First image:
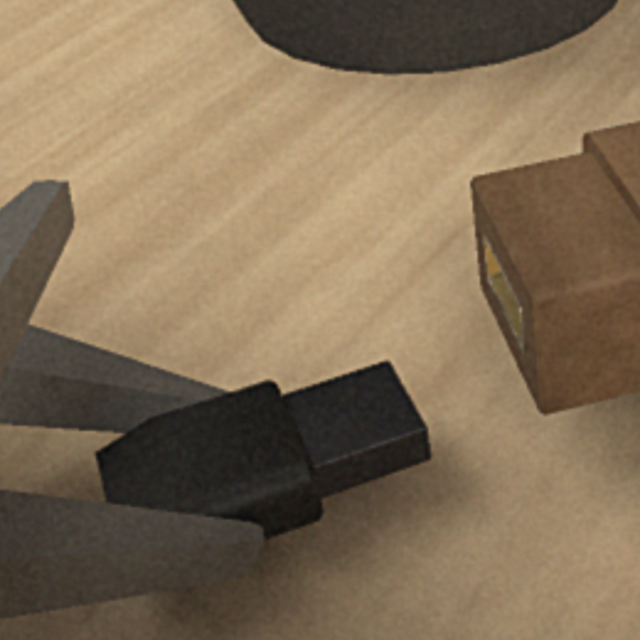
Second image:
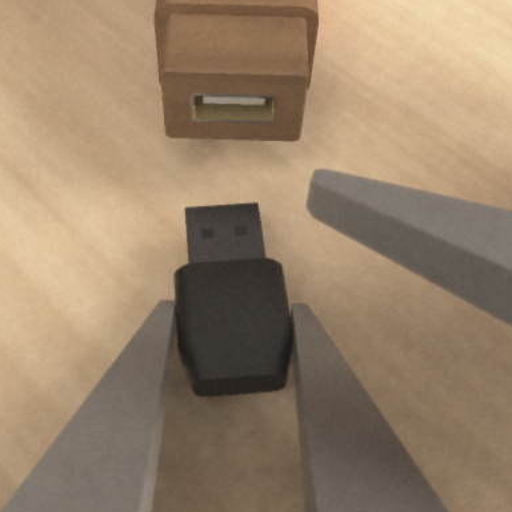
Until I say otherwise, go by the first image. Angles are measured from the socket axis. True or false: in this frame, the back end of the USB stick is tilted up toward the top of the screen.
False

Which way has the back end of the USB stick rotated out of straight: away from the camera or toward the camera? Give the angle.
Toward the camera, 4.8°

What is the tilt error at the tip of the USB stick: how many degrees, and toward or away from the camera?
4.8° away from the camera

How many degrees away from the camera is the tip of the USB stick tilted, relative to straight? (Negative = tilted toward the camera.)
4.8°

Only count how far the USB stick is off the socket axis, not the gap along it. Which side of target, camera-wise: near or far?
Far.

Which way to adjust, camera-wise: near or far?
Near.

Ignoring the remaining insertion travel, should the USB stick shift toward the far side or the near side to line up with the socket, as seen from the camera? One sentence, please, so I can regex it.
It should shift toward the near side.

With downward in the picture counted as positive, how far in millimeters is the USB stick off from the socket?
+9 mm

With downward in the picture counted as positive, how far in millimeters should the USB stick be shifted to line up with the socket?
-9 mm
